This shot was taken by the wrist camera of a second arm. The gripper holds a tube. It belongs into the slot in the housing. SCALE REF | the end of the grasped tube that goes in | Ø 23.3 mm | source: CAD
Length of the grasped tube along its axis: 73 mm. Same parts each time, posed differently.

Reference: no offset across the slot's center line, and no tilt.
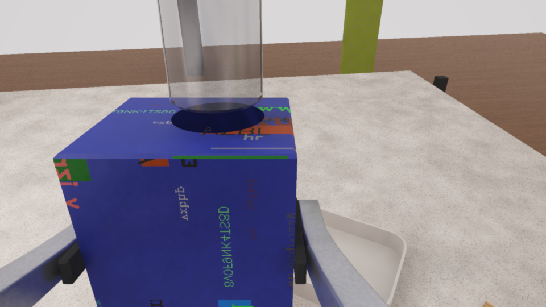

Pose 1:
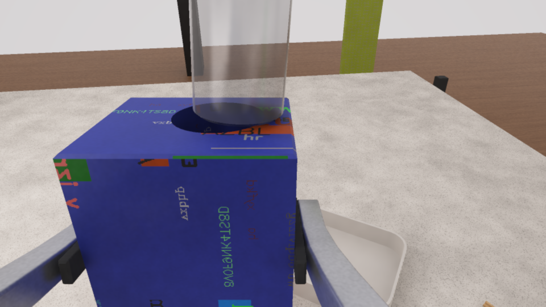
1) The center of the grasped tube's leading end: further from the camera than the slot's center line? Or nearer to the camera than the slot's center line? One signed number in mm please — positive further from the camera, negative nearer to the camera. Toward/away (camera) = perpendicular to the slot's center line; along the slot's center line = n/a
0.2
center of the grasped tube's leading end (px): (238, 111)
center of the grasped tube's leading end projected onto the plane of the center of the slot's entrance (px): (238, 114)
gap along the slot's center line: 0.8 mm

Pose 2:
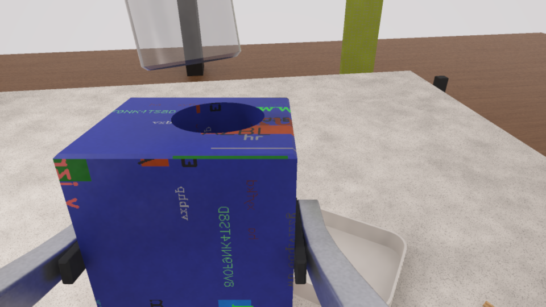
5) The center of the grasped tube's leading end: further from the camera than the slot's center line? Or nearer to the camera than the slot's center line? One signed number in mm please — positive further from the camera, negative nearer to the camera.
-1.4
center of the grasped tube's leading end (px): (193, 63)
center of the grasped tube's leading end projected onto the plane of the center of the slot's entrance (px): (198, 119)
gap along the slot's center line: 14.0 mm

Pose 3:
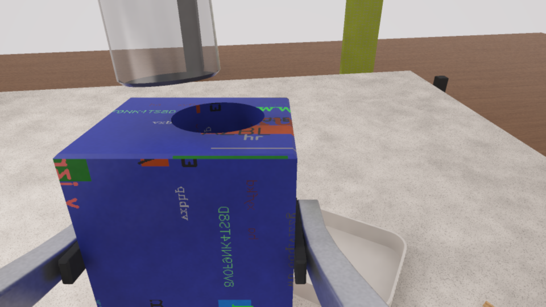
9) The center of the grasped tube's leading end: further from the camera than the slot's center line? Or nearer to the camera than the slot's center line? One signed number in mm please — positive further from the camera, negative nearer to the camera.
-2.9
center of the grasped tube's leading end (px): (171, 78)
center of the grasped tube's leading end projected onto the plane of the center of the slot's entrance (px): (176, 122)
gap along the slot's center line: 11.0 mm

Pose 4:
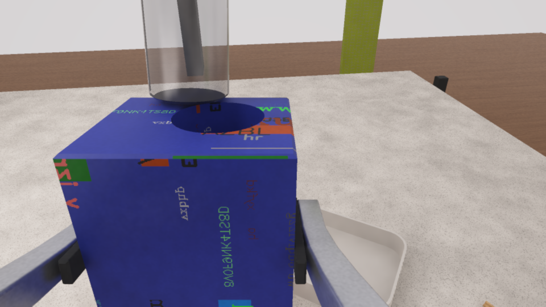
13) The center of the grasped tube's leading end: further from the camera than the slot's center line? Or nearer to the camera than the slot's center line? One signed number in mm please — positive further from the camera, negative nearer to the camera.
18.2
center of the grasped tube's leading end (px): (190, 95)
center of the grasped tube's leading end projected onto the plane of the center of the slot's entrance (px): (190, 98)
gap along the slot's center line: 0.8 mm

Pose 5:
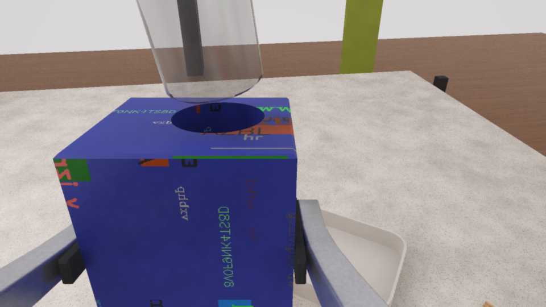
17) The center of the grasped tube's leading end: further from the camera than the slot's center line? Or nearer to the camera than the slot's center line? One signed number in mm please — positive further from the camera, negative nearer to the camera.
-3.7
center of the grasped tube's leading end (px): (215, 83)
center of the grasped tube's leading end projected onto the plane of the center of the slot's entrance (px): (218, 120)
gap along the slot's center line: 9.6 mm

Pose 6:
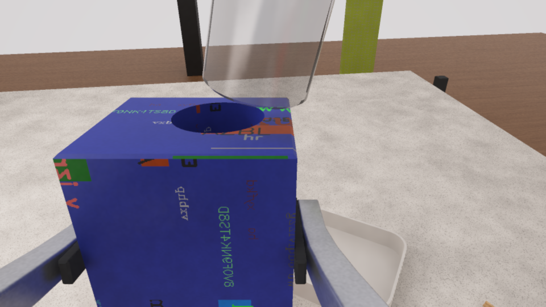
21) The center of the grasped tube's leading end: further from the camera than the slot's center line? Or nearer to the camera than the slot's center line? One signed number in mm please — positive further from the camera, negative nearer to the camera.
-11.3
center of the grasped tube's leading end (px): (255, 88)
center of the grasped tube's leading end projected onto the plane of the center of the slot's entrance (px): (256, 130)
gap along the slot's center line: 10.1 mm

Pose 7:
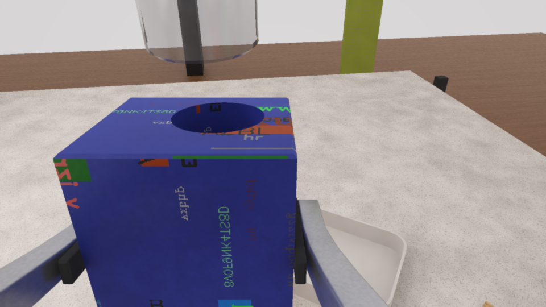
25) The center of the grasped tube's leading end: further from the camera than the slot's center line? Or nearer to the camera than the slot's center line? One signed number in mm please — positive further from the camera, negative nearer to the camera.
-9.5
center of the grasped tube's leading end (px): (203, 46)
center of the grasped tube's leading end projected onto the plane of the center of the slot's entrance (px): (210, 129)
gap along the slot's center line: 19.0 mm
